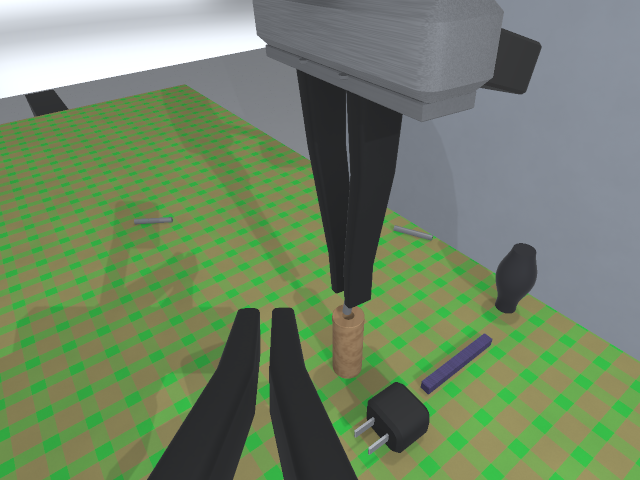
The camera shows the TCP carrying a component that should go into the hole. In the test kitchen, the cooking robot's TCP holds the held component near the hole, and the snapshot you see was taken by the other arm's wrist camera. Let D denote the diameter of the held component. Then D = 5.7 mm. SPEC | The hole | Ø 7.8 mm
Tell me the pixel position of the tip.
(346,311)
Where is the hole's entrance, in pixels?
(348,315)
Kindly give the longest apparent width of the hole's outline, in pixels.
12 px
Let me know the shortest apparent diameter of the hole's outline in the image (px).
9 px
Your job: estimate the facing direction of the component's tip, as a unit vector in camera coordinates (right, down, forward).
[-0.06, 0.69, 0.73]
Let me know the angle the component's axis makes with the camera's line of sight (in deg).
35 deg
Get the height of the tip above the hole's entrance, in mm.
7 mm
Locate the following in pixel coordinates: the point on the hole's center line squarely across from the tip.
(348,307)
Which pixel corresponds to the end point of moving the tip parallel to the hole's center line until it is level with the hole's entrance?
(346,318)
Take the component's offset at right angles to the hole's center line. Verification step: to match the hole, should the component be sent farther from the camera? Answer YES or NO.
YES
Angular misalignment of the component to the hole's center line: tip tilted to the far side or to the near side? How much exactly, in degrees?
Unclear from this view: somewhere between 18 deg to the near side and 21 deg to the far side. A closer look or another angle would help.
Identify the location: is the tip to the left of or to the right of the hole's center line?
Left
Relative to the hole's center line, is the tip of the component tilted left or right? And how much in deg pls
Hard to tell from this view: probably between 26 deg left and 13 deg right. I'd look again from closer, or from another side.
